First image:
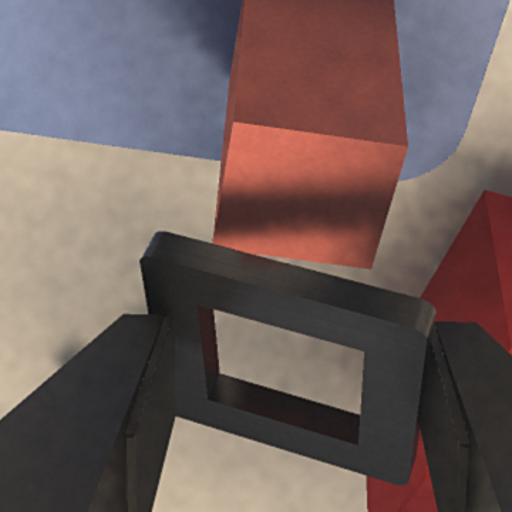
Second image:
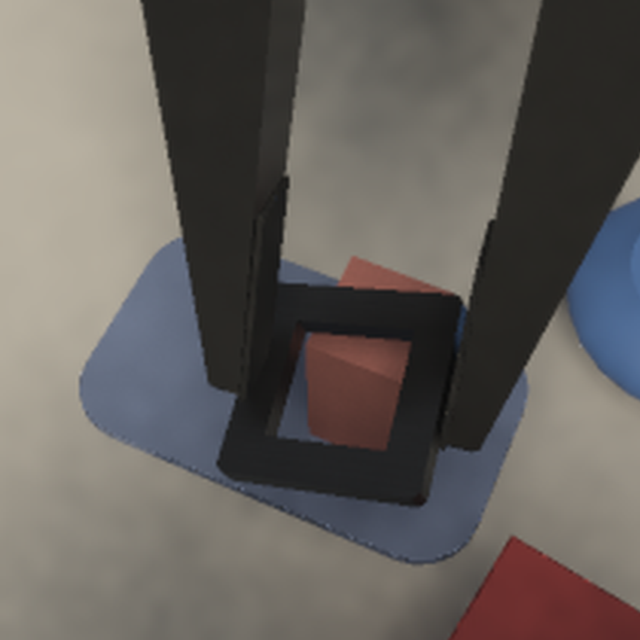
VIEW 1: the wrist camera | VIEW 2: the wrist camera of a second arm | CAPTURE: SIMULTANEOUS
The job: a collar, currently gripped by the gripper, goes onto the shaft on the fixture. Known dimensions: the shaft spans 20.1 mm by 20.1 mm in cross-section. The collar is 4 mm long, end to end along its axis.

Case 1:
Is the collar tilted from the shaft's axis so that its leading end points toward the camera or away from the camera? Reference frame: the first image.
Toward

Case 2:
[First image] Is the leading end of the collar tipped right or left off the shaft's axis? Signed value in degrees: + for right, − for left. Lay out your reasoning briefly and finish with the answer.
Leading end at (291, 349)
10 mm back along its center line: (264, 415)
If it were straight, that would be at (290, 414)
The difference has a component of 25.9 px left
At about 8.46 px/mm, that's 25.9 / 8.46 = 3.1 mm
Its tail end leans asin(3.1 / 10) = 18° that way, so its leading end points right
=> +18

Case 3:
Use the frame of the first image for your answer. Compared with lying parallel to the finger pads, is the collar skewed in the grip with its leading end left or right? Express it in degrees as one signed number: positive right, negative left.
+18

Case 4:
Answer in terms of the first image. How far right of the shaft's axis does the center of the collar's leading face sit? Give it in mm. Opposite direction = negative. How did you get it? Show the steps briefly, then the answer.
Leading end at (291, 349), shaft at (305, 199)
Gap along the axis ≈ 6.9 mm
Pushed straight on, it lands at (292, 308)
Its miss has a component of 11.0 px left
Scale that way ≈ 8.08 px/mm
Offset = 11.0 / 8.08 = 1.4 mm
=> -1.4

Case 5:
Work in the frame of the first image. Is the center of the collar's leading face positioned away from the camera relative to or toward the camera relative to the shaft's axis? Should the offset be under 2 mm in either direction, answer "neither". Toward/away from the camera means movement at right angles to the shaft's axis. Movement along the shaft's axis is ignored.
Away

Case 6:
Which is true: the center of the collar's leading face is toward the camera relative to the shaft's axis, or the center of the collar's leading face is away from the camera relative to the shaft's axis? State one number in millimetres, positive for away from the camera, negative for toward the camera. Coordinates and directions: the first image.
+18.9

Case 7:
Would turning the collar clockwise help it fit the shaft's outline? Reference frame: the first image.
Yes.

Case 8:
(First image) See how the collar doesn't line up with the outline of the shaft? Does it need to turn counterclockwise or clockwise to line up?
clockwise
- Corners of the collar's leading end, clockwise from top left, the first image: (153, 226), (437, 301), (416, 459), (177, 387)
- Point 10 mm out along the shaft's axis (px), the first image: (305, 259)
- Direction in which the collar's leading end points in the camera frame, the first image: [0.35, -0.68, 0.65]
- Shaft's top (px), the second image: (382, 319)
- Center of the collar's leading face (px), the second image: (348, 394)
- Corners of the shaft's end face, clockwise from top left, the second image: (352, 255), (457, 294), (414, 387), (305, 344)
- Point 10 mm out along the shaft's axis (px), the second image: (384, 289)
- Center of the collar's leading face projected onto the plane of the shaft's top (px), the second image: (347, 412)

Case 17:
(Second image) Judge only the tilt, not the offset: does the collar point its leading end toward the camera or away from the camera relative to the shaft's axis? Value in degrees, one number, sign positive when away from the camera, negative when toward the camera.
+2

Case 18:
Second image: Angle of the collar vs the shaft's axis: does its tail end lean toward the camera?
Yes
